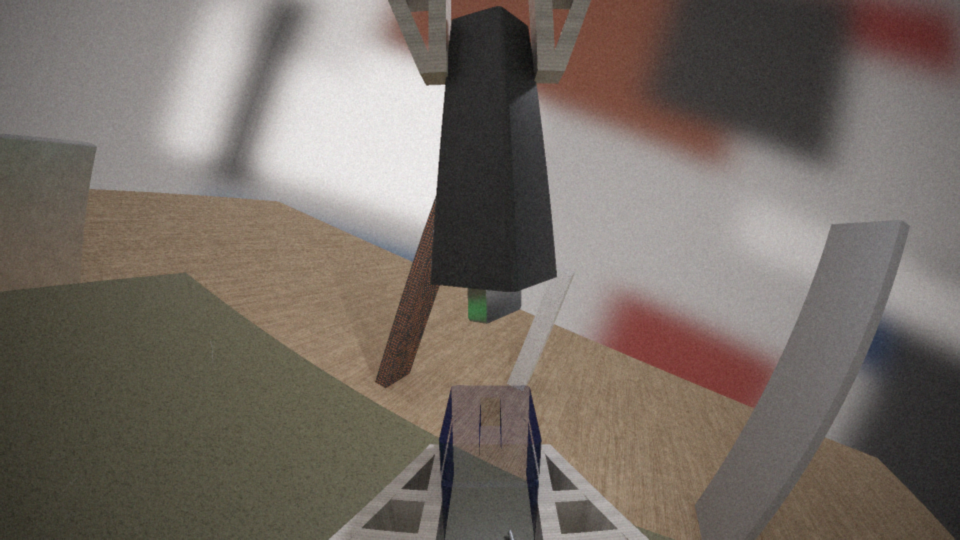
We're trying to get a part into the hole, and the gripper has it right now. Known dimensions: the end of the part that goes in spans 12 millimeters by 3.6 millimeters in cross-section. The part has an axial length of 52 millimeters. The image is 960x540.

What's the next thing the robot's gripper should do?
Roll the part 32° counterclockwise, as seen from its rear end. Move the part 1.0 mm left and 1.0 mm towards the camera. Then push it straight in.
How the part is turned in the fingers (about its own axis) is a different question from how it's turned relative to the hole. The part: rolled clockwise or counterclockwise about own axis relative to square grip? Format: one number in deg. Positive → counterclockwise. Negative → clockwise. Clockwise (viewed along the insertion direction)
-32
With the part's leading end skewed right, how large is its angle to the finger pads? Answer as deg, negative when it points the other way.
0
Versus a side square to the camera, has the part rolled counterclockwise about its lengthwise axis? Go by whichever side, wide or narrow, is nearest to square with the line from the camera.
no
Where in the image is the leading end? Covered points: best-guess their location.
[496, 315]
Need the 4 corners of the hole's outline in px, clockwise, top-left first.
[480, 397], [500, 397], [501, 426], [479, 425]
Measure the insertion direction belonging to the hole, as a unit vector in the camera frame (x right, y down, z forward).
[0.00, 0.99, 0.12]
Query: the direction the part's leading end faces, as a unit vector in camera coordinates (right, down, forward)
[0.02, 0.99, 0.14]
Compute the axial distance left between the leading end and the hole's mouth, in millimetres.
17.9 mm
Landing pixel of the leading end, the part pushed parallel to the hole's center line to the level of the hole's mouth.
[495, 408]
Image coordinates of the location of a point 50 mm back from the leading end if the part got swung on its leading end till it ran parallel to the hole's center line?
[494, 35]
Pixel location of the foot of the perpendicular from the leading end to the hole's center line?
[490, 316]
